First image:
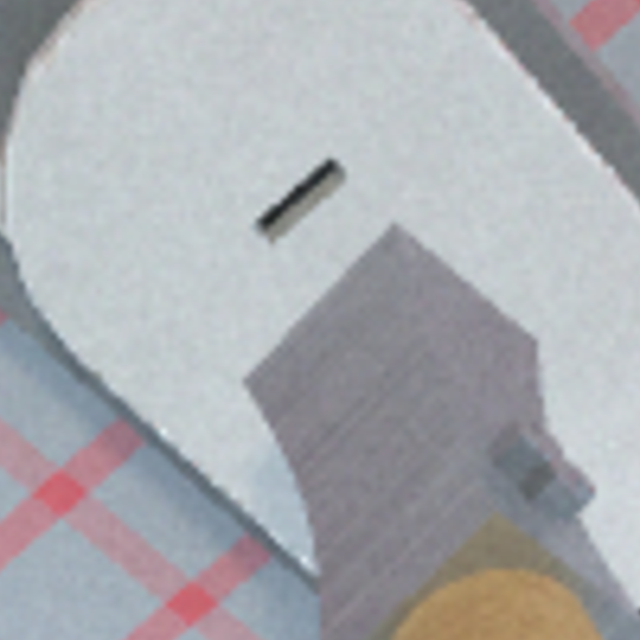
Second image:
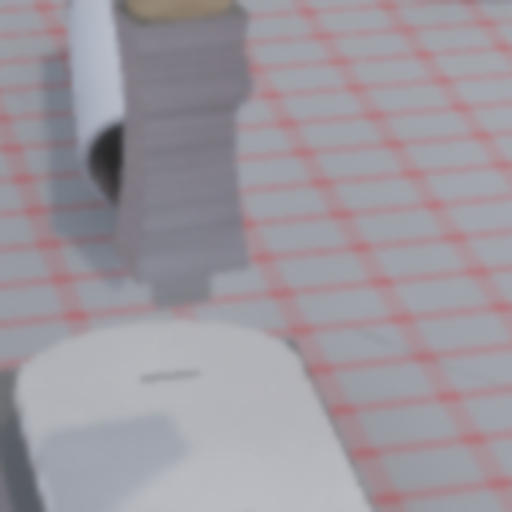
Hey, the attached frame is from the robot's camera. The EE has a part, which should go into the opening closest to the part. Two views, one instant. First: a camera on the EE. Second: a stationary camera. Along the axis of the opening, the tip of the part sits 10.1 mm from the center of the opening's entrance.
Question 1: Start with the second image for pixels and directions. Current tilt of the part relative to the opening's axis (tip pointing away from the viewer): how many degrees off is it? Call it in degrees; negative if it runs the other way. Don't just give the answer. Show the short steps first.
Tip at (181, 303)
30 mm back along its center line: (179, 49)
If it were straight, that would be at (180, 50)
The difference has a component of 0.8 px away from the viewer
At about 2.86 px/mm, that's 0.8 / 2.86 = 0.3 mm
Its rear end leans asin(0.3 / 30) = 1° that way, so its tip points toward the viewer
Final answer: -1

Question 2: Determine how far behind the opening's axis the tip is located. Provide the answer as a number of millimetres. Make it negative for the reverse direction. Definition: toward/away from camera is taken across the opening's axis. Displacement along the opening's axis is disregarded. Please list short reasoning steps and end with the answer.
The second image: tip at (181, 303), opening at (170, 376)
The first image: tip at (376, 316), opening at (300, 202)
Let g be the gap along the axis, d the offset away from the second image's camera, and s the offset to the right in the second image
s ≈ 1.3 mm
In the second image it looks 7.9 mm out along the axis: 0.92 g + 0.39 d = 7.9
In the first image it looks 7.2 mm out along the axis: 0.46 g - 0.85 d - 0.26 s = 7.2
Solving: g = 10.0 mm, d = -3.4 mm
Final answer: -3.4

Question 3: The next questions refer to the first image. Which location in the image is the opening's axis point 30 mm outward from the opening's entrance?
(382, 465)

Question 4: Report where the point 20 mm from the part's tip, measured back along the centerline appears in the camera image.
(435, 498)

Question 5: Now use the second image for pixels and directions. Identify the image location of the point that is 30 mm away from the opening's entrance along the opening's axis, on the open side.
(168, 126)

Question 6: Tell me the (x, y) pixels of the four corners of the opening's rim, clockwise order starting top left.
(140, 376), (197, 369), (200, 375), (142, 382)

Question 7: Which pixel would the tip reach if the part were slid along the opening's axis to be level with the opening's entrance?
(181, 387)

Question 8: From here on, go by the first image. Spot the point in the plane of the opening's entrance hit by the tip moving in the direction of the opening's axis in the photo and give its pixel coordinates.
(349, 235)

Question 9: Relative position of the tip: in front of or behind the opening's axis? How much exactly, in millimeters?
Behind, 3.0 mm

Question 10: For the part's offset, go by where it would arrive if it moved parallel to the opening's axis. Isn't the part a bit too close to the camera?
No
